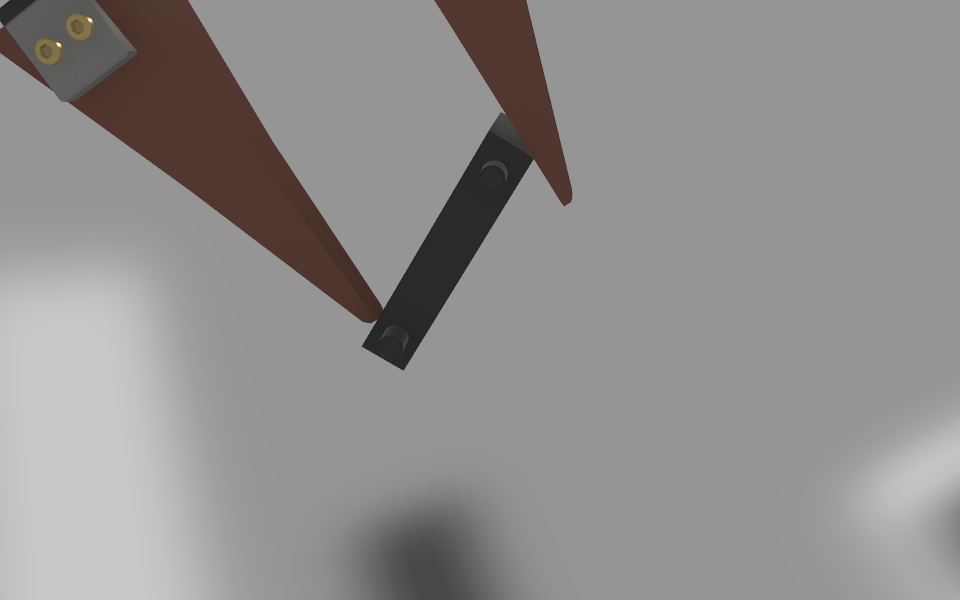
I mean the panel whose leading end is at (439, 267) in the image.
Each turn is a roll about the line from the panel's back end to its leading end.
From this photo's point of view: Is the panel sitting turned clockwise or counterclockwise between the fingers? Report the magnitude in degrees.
27° counterclockwise
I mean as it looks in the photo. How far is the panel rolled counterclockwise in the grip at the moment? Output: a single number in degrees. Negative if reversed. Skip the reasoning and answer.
+27
